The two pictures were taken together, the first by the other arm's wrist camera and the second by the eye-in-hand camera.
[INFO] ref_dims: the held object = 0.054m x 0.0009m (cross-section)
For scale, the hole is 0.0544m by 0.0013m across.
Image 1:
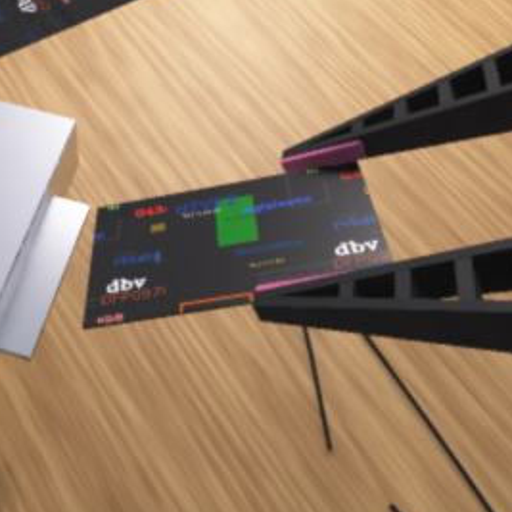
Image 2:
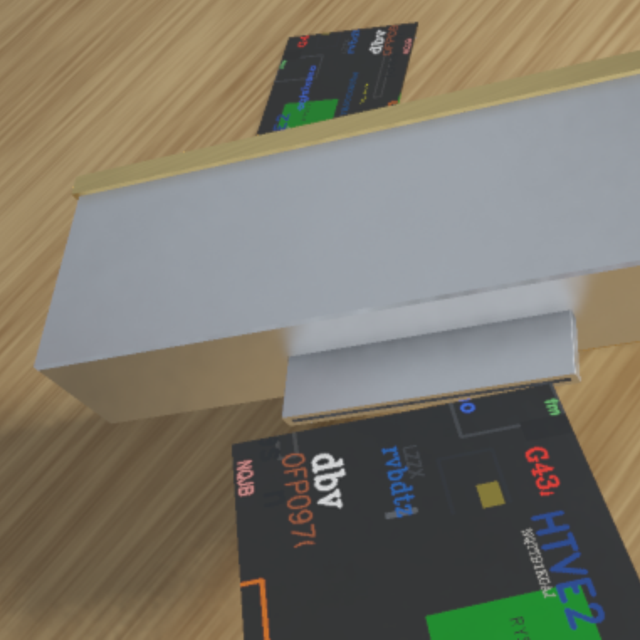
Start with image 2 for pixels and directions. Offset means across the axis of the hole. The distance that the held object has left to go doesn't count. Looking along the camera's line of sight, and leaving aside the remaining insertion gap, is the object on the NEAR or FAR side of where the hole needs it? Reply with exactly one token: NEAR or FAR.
NEAR
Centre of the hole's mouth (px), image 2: [426, 400]
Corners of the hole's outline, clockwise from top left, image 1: [87, 213], [87, 215], [33, 353], [32, 352]
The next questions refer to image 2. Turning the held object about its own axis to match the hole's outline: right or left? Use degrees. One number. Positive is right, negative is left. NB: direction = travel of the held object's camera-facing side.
-18
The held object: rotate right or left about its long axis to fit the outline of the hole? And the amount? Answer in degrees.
18 degrees left
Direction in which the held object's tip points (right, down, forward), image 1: [-0.97, 0.18, 0.18]
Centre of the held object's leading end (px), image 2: [396, 414]
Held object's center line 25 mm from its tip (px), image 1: [169, 249]
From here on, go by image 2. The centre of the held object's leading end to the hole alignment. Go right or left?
Right
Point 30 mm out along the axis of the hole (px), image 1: [149, 305]
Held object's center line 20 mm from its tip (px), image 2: [418, 504]
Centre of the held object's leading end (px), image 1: [90, 263]
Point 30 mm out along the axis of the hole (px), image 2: [422, 565]
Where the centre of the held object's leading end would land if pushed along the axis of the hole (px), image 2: [398, 359]
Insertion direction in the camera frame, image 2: [0.00, -0.79, 0.61]
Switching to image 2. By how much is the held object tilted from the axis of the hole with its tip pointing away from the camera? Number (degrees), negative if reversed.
22
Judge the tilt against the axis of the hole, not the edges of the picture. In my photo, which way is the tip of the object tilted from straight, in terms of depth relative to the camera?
Away from the camera
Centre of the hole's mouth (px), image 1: [61, 279]
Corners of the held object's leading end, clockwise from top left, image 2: [240, 441], [544, 383], [544, 387], [240, 445]
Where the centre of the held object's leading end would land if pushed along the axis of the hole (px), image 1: [59, 254]
